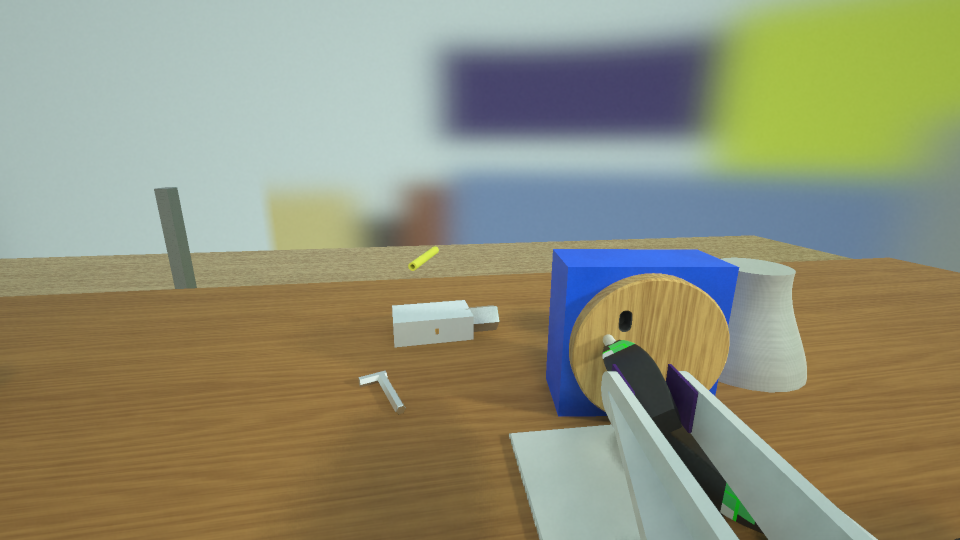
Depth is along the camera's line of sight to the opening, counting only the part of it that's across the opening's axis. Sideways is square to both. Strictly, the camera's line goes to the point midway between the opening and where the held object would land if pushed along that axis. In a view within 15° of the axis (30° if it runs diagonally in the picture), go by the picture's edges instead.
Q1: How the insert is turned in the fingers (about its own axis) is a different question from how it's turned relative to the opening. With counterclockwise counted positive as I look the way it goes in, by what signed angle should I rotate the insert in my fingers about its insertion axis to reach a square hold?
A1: -27.5°
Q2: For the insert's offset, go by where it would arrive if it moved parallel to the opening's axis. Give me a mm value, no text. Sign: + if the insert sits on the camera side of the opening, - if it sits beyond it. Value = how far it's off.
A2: -3.8
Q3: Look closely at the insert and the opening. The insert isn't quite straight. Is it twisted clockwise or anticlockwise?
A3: anticlockwise
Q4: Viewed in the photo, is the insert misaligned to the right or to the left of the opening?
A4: Left
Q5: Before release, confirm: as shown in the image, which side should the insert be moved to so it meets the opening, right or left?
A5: Right
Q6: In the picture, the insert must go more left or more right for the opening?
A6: More right
